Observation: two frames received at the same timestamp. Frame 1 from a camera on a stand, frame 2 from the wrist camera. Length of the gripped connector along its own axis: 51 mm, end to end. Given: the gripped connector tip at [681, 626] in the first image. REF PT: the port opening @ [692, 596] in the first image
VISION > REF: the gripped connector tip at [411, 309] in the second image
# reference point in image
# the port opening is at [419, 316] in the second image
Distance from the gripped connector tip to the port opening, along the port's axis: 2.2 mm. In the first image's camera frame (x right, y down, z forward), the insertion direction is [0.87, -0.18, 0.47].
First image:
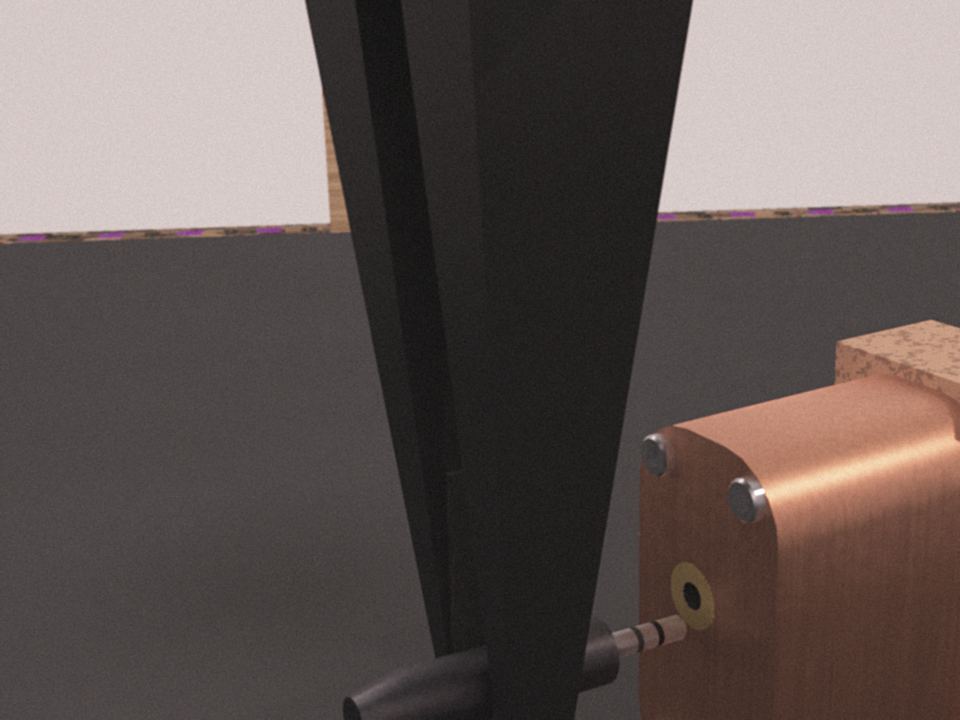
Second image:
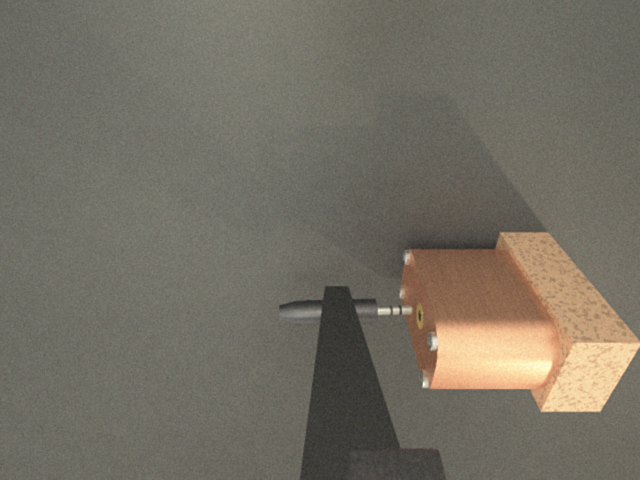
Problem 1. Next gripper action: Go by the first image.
Shift the gripped connector 4 mm toward the top of the picture and 2 mm toward the viewer. Then guide it straight in.
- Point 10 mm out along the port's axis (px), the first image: [634, 614]
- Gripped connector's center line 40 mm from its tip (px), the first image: [431, 698]
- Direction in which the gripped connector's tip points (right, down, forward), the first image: [0.86, -0.14, 0.48]
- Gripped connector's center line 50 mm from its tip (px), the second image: [282, 313]
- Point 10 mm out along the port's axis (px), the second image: [393, 315]
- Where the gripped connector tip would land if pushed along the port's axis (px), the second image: [417, 309]
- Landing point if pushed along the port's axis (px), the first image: [693, 622]
